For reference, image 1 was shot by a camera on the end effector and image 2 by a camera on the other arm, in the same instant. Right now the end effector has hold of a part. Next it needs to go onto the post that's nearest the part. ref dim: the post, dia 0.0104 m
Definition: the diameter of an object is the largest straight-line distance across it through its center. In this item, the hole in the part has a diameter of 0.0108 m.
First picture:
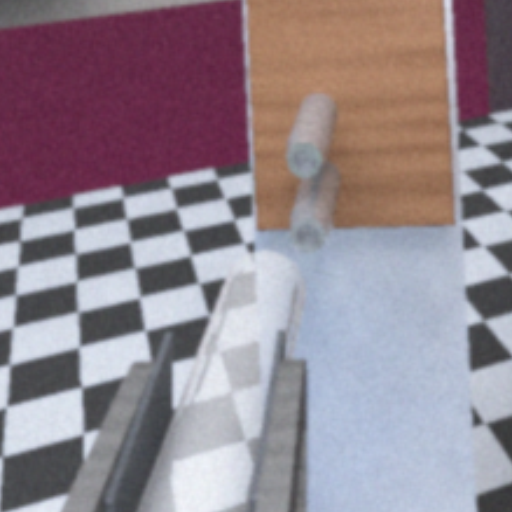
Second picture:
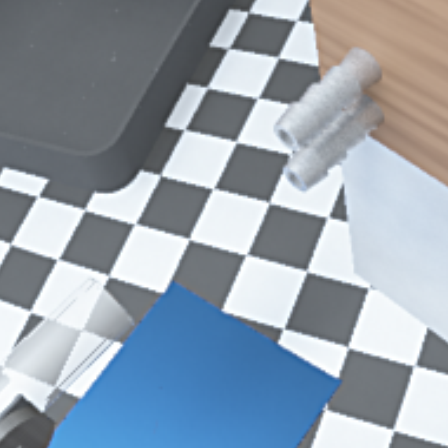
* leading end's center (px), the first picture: (265, 290)
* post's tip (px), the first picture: (304, 160)
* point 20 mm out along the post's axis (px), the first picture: (292, 201)
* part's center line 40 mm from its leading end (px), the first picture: (209, 480)
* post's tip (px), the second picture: (286, 138)
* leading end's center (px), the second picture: (111, 299)
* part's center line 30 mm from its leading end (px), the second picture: (10, 398)
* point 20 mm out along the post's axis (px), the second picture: (225, 195)
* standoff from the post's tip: 54.4 mm
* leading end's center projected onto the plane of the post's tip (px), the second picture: (286, 135)
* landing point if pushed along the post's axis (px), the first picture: (306, 153)

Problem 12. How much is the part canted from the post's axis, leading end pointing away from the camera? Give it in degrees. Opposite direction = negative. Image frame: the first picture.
0

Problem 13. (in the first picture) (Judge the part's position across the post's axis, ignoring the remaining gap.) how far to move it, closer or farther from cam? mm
farther, 1.5 mm

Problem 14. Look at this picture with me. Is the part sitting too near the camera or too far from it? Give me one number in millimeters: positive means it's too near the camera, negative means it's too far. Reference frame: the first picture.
+1.5 mm

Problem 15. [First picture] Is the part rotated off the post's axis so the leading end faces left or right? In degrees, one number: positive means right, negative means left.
0
